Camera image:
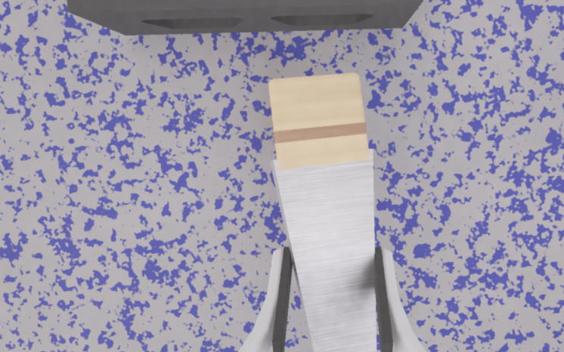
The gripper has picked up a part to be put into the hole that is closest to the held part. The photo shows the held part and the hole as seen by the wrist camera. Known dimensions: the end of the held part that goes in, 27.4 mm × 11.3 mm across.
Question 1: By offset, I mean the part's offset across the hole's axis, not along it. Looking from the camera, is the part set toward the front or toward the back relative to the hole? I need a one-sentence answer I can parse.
It is set toward the front.

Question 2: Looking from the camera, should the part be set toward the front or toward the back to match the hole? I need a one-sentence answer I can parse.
It should be set toward the back.

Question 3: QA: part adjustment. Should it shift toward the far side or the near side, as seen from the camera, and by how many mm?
Far side, 2.6 mm

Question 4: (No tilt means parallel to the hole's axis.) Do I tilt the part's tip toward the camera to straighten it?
Yes.

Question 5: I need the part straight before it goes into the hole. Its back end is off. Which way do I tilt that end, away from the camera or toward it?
Away from the camera.

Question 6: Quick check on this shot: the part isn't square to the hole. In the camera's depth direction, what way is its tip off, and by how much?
Away from the camera, 6.0°

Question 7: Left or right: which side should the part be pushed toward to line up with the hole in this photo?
right

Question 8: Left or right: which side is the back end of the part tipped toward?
Right
